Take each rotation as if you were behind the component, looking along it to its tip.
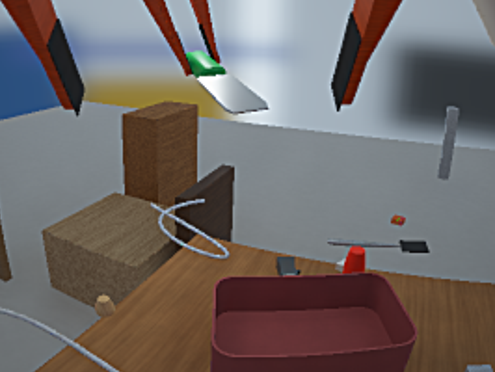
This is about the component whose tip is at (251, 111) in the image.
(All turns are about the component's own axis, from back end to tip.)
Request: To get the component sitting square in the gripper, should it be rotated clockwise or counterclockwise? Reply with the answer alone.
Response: Clockwise
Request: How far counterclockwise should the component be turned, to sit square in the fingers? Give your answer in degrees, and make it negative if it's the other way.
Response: -15.2
